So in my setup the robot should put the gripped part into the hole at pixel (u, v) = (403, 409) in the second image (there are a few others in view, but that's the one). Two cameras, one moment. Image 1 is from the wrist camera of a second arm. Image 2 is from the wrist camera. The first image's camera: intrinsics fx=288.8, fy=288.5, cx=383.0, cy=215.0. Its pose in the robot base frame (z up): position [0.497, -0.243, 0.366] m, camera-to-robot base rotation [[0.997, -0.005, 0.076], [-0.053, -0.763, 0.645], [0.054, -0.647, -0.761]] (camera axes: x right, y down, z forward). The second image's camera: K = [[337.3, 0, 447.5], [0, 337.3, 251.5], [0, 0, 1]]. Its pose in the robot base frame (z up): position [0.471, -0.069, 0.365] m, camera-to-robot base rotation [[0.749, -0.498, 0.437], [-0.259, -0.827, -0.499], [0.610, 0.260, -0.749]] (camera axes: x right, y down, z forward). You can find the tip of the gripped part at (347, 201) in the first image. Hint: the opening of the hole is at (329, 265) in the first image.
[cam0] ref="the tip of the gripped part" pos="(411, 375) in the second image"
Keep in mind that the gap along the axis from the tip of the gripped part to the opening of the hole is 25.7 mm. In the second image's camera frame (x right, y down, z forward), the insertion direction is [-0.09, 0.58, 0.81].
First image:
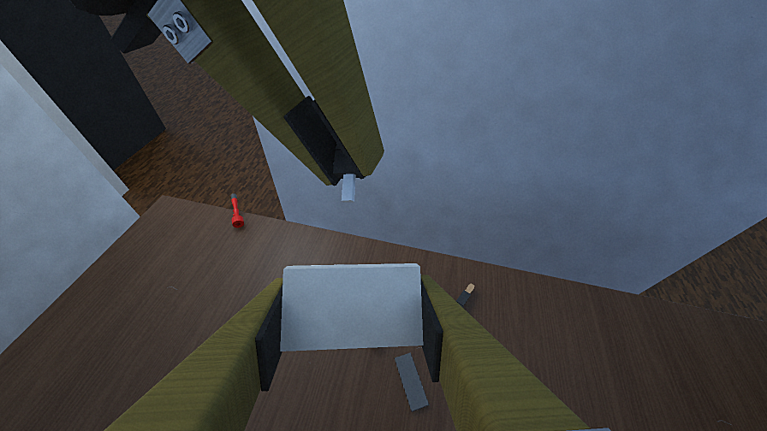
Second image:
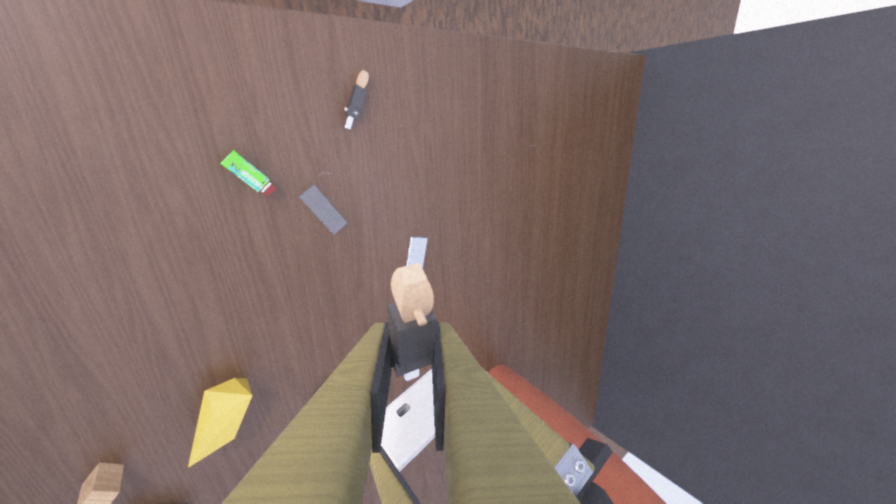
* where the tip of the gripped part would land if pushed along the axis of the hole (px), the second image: (411, 392)
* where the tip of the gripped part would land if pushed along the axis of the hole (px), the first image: (347, 264)
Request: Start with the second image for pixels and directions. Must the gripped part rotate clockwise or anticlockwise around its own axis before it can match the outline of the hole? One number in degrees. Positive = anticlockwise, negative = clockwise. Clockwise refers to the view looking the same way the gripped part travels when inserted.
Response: 19
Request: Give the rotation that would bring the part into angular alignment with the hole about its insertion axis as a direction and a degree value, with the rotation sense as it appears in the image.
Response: anticlockwise 19 deg
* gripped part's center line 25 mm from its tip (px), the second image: (411, 343)
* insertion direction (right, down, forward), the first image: [0.02, 0.99, -0.16]
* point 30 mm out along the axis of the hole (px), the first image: (330, 189)
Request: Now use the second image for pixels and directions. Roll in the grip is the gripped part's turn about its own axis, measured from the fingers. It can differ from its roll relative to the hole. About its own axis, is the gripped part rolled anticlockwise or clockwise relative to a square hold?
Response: anticlockwise
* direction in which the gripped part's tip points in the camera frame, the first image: [-0.04, 0.97, -0.25]
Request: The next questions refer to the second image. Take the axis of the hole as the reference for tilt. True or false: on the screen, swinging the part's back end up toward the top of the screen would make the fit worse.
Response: True
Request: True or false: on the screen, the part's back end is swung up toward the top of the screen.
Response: True
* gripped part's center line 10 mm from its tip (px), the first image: (349, 178)
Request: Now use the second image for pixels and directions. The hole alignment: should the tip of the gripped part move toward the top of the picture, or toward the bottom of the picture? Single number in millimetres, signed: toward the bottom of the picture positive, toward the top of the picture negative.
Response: 6.8
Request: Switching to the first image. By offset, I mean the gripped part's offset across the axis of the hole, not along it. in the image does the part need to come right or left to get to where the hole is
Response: left
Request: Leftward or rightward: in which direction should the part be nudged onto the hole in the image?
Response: Leftward
